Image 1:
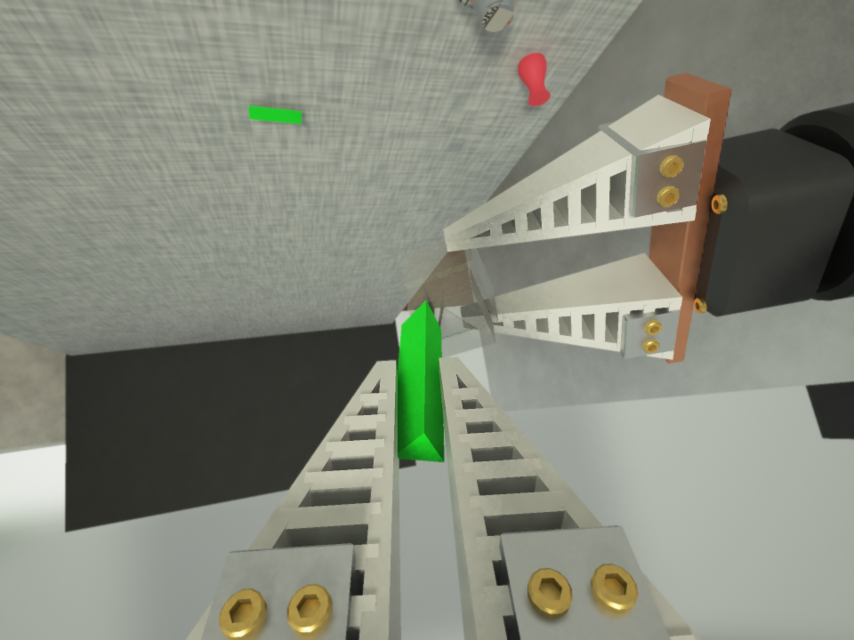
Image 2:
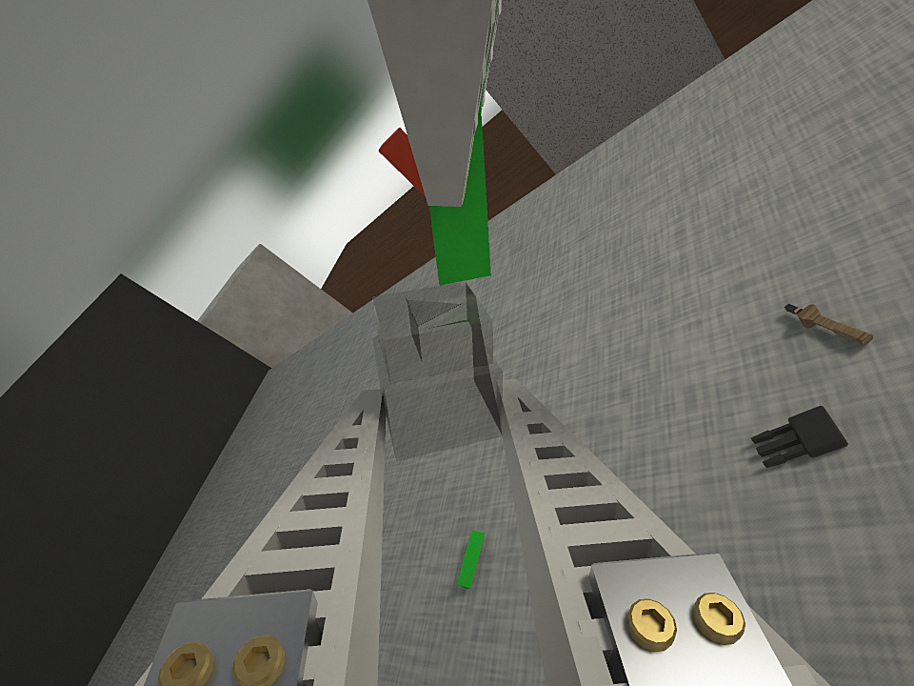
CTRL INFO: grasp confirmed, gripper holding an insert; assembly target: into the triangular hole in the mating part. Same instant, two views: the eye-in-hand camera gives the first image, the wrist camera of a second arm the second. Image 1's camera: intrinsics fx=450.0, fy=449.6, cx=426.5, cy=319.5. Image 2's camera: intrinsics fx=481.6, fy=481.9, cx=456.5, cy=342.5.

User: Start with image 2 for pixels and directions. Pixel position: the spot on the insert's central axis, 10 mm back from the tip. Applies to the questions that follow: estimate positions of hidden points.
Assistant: (457, 230)
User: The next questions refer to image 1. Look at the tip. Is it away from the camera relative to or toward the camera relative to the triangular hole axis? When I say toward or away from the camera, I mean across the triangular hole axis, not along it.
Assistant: toward
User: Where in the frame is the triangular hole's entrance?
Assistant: (452, 326)
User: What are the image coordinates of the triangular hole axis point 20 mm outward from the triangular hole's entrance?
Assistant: (454, 375)
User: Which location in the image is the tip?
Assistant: (422, 318)
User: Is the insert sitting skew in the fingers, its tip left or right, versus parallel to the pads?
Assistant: right
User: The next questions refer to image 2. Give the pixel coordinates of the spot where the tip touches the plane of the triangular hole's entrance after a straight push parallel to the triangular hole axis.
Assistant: (462, 290)
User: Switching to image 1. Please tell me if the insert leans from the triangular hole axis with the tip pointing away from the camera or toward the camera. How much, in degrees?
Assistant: toward, 2°
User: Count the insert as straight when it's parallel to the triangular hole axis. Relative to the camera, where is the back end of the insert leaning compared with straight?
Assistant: Away from the camera
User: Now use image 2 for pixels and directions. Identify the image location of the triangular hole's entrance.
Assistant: (428, 307)
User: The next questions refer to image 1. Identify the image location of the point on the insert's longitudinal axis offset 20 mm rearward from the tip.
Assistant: (421, 371)
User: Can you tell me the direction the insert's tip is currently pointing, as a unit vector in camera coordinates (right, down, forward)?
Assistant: [0.01, -0.65, 0.76]
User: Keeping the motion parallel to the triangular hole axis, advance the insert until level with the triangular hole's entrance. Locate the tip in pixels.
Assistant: (423, 310)
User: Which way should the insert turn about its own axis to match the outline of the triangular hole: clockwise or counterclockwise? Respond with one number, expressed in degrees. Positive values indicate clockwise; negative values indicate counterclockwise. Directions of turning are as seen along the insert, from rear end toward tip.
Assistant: -31
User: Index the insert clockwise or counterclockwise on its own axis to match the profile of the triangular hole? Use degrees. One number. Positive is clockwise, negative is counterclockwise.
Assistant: -31
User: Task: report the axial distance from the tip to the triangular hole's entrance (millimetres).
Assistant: 4 mm
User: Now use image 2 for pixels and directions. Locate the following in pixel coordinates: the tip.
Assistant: (461, 274)
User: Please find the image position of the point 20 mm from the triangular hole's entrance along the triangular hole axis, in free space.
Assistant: (420, 213)
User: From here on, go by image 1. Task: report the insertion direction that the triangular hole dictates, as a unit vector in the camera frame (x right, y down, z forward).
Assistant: [0.03, -0.62, 0.78]
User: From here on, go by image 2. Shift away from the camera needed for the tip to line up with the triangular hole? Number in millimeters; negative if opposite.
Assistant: -7
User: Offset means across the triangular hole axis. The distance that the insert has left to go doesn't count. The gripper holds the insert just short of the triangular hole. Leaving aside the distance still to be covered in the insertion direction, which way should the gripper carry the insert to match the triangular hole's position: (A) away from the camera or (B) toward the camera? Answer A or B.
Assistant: B
